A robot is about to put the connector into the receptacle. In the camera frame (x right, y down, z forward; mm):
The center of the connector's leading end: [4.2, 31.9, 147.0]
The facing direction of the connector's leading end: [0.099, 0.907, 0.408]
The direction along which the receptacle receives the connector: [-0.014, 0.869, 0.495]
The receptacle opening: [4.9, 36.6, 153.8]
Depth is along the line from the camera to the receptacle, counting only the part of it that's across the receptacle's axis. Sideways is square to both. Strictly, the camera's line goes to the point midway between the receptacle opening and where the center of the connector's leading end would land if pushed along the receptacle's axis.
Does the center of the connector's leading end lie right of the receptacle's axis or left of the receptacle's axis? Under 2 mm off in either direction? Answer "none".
none

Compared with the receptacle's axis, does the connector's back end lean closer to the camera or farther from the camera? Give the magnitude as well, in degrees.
Farther, 5 degrees

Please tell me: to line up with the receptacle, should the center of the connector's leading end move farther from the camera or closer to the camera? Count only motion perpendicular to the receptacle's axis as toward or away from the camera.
Farther

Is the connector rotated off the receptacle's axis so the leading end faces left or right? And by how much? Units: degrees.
Right, 7 degrees
